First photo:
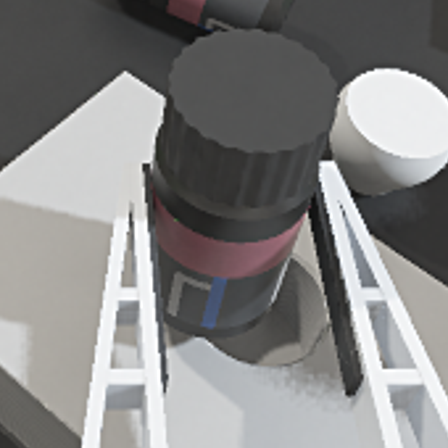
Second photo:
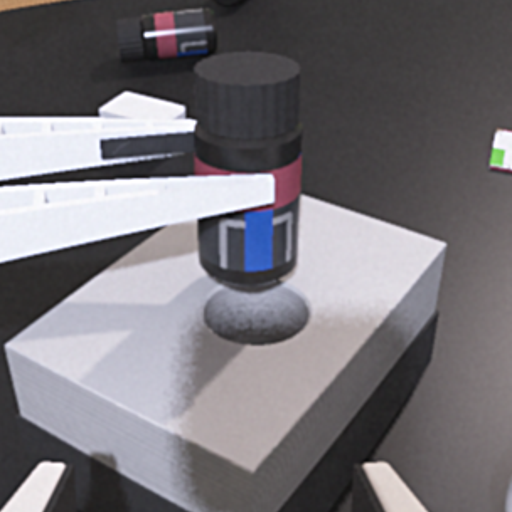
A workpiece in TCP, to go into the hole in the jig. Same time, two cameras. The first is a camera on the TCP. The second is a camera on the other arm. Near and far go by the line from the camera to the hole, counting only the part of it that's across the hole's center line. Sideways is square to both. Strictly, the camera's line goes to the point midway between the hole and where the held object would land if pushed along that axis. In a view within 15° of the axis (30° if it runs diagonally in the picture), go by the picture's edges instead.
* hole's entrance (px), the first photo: (257, 300)
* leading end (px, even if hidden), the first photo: (205, 282)
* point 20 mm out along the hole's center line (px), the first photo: (282, 238)
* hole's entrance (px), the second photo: (256, 309)
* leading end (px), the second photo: (248, 263)
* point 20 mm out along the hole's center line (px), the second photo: (257, 239)
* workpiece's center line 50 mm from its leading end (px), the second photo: (247, 69)
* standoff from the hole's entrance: 6.0 mm
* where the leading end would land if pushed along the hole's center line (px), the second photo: (247, 283)
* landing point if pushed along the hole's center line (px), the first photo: (199, 300)
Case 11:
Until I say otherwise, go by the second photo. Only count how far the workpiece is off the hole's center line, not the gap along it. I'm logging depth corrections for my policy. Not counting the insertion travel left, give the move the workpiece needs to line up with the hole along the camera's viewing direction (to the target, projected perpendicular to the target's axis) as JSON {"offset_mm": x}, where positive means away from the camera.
{"offset_mm": -10.3}
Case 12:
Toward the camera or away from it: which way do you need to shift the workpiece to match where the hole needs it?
Toward
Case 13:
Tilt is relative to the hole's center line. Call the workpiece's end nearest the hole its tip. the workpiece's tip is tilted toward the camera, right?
yes
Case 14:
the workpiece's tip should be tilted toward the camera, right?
no
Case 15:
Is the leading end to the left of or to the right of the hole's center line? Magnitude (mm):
left, 2.1 mm
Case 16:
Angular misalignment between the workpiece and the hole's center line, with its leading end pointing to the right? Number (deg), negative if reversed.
0
